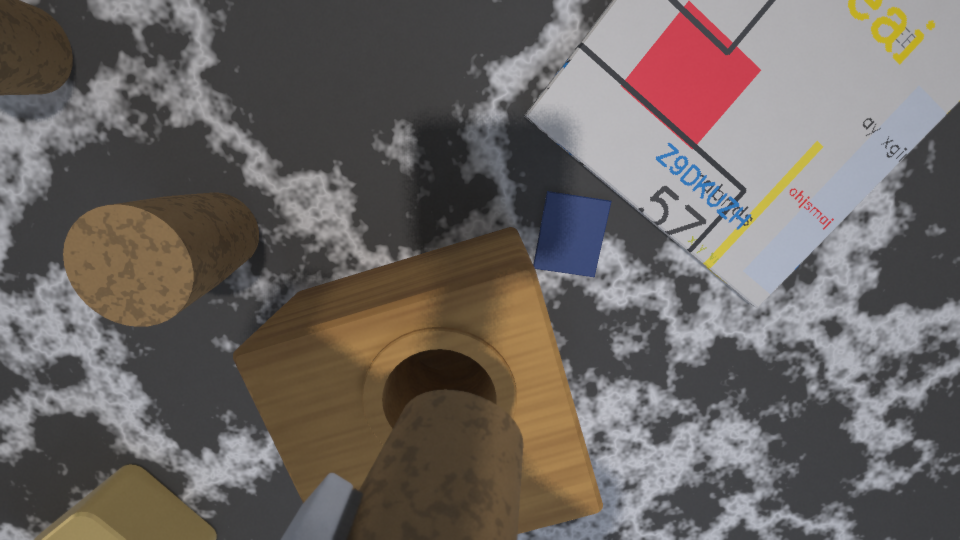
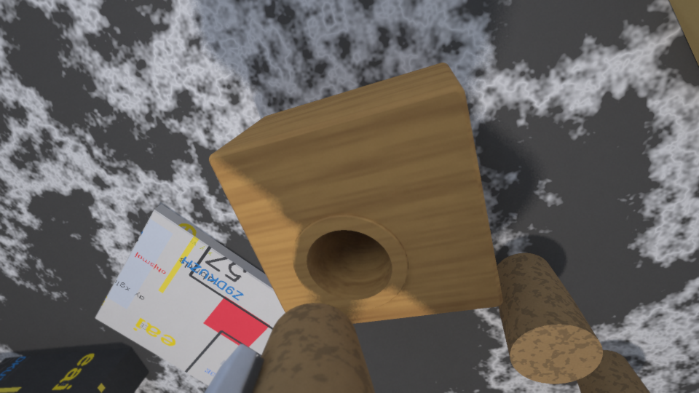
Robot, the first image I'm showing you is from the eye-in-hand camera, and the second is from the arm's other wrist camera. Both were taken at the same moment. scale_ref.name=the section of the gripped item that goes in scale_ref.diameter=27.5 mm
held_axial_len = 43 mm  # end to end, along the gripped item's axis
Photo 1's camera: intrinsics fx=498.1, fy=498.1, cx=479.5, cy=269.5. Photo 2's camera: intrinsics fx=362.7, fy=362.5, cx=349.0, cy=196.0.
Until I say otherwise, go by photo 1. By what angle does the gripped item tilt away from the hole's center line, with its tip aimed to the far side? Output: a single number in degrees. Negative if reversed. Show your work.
If it were straight, the gripped item would be seen about 34° from end-on
It's seen about 53° from end-on
Its tail end leans 53 - 34 = 19° to the far side, so its tip points to the near side
=> -19

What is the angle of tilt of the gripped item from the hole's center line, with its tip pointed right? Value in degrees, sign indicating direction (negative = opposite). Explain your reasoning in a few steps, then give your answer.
Tip at (460, 435)
10 mm back along its center line: (447, 481)
If it were straight, that would be at (459, 469)
The difference has a component of 11.2 px left
At about 5.77 px/mm, that's 11.2 / 5.77 = 1.9 mm
Its tail end leans asin(1.9 / 10) = 11° that way, so its tip points right
=> +11

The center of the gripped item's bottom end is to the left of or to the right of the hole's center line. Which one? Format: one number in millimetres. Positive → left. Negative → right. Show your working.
Tip at (460, 435), hole at (439, 401)
Gap along the axis ≈ 25.1 mm
Pushed straight in, it lands at (463, 373)
Its miss has a component of 21.2 px right
Scale that way ≈ 4.14 px/mm
Offset = 21.2 / 4.14 = 5.1 mm
=> -5.1

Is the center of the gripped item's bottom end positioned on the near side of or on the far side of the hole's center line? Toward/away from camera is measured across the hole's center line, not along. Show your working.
Photo 1: tip at (460, 435), hole at (439, 401)
Photo 2: tip at (313, 343), hole at (348, 266)
Let g be the gap along the axis, d the offset away from photo 1's camera, and s the offset to the right in photo 1
s ≈ 5.1 mm
In photo 1 it looks 5.7 mm out along the axis: 0.51 g + 0.86 d - 0.03 s = 5.7
In photo 2 it looks 22.5 mm out along the axis: 0.63 g - 0.77 d + 0.1 s = 22.5
Solving: g = 25.1 mm, d = -8.1 mm
=> near side
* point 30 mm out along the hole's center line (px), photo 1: (429, 486)
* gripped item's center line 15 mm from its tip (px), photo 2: (312, 380)
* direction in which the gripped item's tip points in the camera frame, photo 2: [-0.07, -0.17, 0.98]
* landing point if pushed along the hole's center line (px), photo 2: (331, 283)
